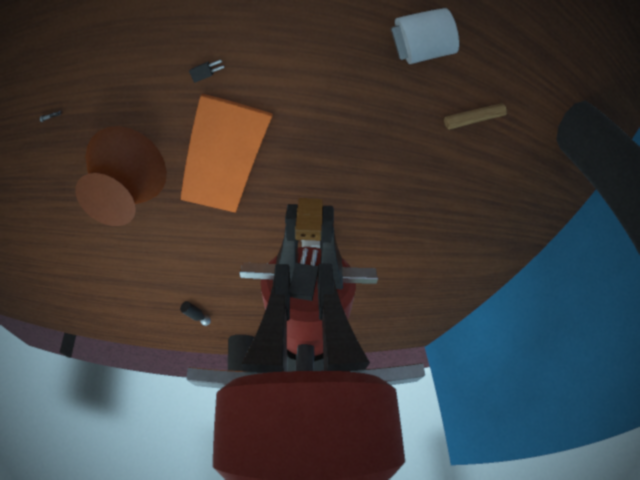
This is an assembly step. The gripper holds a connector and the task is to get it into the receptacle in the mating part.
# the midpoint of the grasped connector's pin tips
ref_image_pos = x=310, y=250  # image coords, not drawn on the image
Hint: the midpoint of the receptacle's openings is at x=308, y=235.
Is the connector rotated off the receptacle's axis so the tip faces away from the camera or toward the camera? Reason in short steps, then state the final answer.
Tip at x=310, y=250
20 mm back along its center line: x=303, y=285
If it were straight, that would be at x=308, y=284
The difference has a component of 2.0 px away from the camera
At about 1.04 px/mm, that's 2.0 / 1.04 = 1.9 mm
Its tail end leans asin(1.9 / 20) = 5° that way, so its tip points toward the camera
Final answer: toward
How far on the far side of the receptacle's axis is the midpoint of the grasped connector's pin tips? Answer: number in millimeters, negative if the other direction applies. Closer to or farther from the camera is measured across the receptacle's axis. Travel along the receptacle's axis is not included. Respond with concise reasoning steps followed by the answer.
Tip at x=310, y=250, receptacle at x=308, y=235
Gap along the axis ≈ 6.5 mm
Pushed straight in, it lands at x=311, y=239
Its miss has a component of 3.9 px away from the camera
Scale that way ≈ 1.22 px/mm
Offset = 3.9 / 1.22 = 3.2 mm
Final answer: 3.2
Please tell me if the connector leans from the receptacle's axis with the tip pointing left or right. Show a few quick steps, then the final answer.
Tip at x=310, y=250
20 mm back along its center line: x=303, y=285
If it were straight, that would be at x=308, y=284
The difference has a component of 5.5 px left
At about 2.13 px/mm, that's 5.5 / 2.13 = 2.6 mm
Its tail end leans asin(2.6 / 20) = 7° that way, so its tip points right
Final answer: right
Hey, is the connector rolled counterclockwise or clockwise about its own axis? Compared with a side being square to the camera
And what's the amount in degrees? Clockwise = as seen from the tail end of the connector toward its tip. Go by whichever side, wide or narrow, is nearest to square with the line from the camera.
counterclockwise, 6°
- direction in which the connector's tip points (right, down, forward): [0.16, -0.82, 0.54]
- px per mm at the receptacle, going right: 2.0
